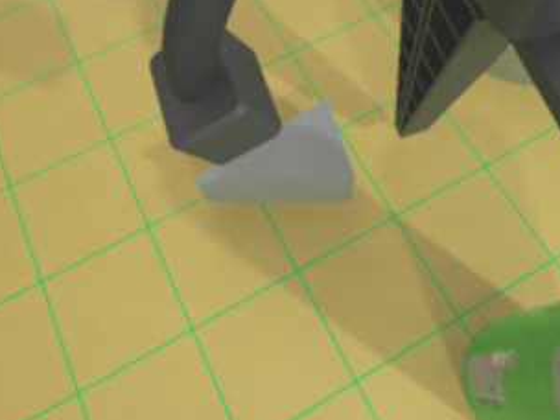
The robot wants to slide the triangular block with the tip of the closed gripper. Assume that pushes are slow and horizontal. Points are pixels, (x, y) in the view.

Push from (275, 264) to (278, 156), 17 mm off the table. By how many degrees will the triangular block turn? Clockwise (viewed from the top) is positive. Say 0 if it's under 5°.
26
